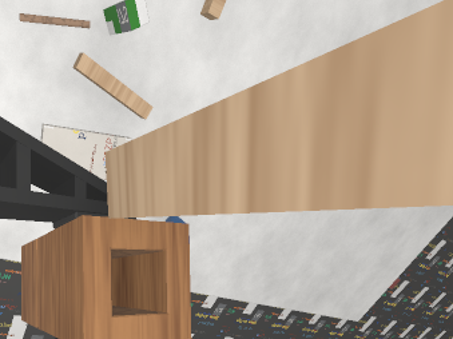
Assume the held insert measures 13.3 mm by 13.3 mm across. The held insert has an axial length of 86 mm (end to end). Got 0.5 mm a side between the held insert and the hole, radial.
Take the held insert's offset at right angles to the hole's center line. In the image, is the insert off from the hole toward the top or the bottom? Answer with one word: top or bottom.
top

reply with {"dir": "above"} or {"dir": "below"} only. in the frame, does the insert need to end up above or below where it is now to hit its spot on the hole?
{"dir": "below"}

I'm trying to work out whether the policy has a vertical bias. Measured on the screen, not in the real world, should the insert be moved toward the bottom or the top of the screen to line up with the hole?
Bottom

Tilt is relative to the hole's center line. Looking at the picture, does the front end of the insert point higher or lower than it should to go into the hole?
higher

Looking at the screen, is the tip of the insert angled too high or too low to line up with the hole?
Too high

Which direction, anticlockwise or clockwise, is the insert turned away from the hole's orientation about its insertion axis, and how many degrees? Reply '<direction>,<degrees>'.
anticlockwise,8
